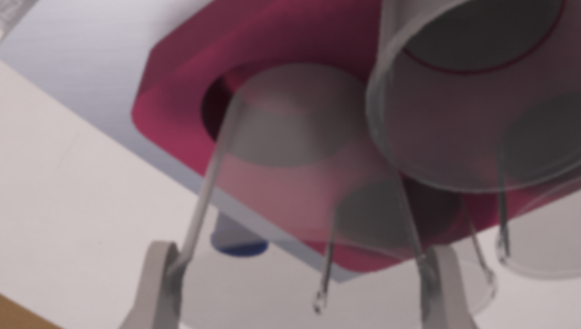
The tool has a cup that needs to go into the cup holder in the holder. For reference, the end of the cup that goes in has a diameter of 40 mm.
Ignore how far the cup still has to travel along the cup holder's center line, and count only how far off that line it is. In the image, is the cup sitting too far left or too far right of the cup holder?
Right
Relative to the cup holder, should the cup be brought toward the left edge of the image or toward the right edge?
It should be brought toward the left edge.
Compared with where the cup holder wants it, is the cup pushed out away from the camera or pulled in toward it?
Pulled in
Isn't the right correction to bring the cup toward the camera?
No
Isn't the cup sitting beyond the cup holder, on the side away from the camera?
No
